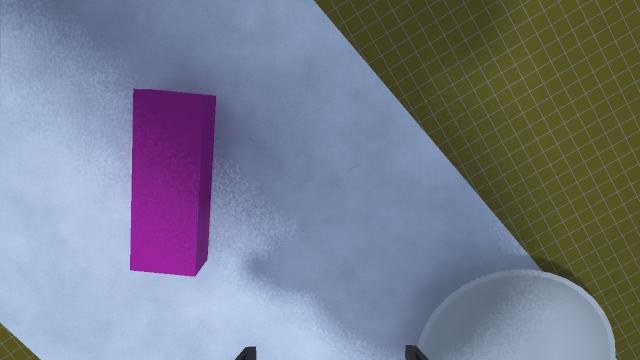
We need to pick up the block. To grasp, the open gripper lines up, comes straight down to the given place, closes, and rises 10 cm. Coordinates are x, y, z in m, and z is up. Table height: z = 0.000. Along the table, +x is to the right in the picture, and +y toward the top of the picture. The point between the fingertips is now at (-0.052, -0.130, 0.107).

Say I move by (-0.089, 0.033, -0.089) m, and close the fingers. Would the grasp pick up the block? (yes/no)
yes
